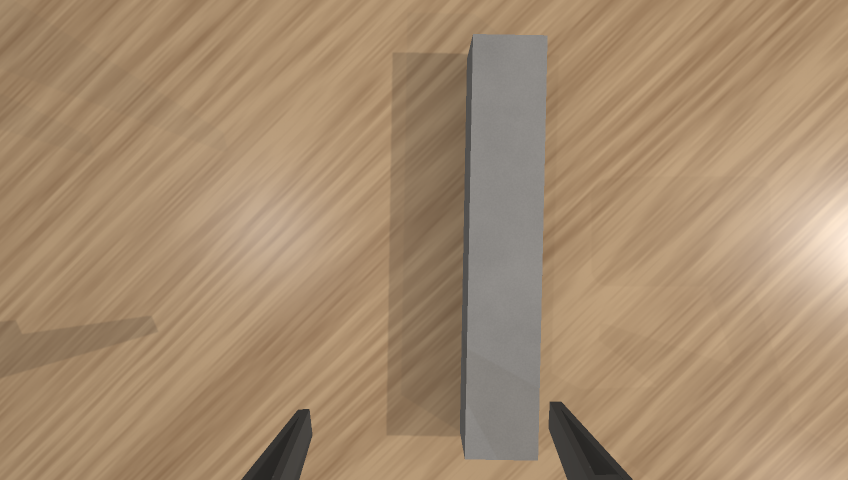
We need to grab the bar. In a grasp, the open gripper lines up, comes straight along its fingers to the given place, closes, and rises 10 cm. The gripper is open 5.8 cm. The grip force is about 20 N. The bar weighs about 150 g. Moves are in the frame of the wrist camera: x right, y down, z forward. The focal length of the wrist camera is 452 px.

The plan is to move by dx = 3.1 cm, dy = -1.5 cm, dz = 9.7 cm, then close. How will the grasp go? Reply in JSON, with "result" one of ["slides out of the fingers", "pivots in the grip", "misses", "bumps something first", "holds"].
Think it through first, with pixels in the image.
Open fingertips: (431, 305) and (558, 301)
Their height above the table: 2.0 cm
Way in: clear.
The fingers overlap it by 0.9 cm from their tips.
Width at the pads: 3.2 cm
Once gripped, the pads press on it head-on.
Weight: about 150 g
Center of mass: (500, 248)
The pads can hold that.
Answer: {"result": "holds"}

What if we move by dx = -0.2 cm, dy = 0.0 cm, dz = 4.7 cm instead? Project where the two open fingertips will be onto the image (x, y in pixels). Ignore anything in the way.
(340, 367) and (506, 362)

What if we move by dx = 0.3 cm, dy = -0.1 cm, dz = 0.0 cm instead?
(322, 418) and (560, 411)

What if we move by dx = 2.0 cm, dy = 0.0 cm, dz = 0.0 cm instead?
(394, 422) and (632, 414)
